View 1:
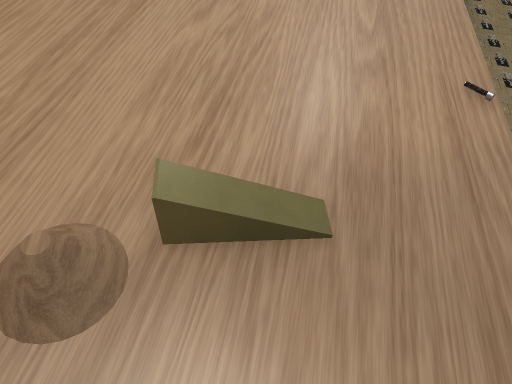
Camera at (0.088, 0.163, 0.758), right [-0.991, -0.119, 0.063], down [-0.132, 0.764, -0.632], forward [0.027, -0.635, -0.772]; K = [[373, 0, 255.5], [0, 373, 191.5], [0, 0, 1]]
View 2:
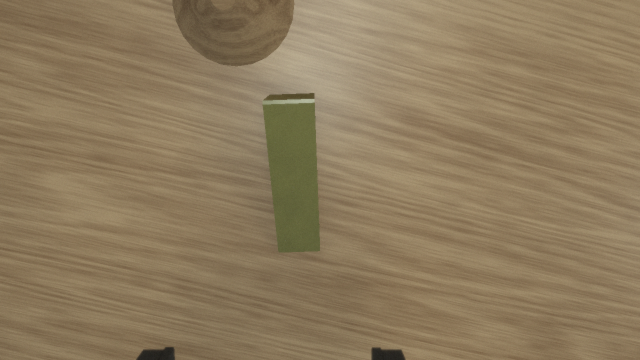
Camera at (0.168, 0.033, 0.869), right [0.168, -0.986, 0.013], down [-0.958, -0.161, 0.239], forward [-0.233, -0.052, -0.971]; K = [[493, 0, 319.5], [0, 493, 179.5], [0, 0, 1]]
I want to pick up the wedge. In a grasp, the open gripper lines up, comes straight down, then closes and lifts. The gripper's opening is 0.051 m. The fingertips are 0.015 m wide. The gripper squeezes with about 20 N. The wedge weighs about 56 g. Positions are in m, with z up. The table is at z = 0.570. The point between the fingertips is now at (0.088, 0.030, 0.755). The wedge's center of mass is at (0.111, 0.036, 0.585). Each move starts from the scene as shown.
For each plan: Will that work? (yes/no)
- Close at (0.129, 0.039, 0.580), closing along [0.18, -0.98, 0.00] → yes
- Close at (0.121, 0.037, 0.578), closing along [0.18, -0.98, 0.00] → yes
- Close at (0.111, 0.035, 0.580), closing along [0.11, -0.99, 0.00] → yes
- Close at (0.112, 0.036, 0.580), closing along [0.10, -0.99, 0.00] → yes
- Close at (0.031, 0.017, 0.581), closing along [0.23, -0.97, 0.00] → no
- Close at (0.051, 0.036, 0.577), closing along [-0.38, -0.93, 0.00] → no
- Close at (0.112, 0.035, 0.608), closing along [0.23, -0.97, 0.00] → no
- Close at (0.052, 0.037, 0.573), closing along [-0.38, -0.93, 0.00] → no
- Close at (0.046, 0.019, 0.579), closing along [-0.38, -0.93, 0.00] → no
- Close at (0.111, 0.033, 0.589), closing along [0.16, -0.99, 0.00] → yes
